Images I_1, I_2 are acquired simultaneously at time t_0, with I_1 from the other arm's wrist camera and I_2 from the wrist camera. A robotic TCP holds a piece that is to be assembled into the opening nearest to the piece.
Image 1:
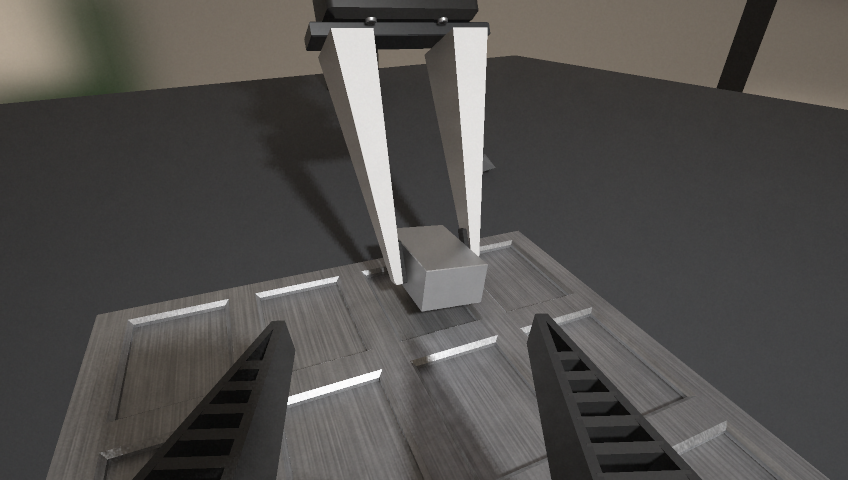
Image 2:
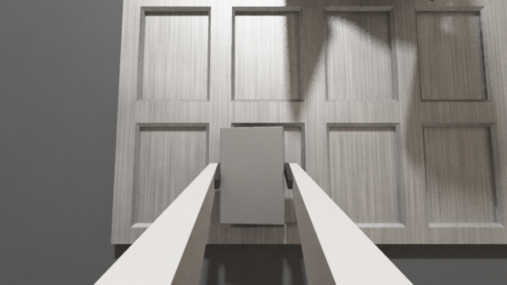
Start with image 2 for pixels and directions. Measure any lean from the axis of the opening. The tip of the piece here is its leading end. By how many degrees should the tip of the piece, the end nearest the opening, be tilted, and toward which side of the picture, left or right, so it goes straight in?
6.4° to the left

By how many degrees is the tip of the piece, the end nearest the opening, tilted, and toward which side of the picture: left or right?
6.4° to the right

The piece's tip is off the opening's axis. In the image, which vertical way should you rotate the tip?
Down

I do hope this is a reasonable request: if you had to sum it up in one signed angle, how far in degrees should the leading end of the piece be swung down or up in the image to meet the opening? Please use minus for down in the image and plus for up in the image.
-3.7°

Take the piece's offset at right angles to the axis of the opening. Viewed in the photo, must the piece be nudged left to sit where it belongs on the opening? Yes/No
No

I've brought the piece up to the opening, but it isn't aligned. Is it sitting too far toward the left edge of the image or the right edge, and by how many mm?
The left edge, 6.8 mm
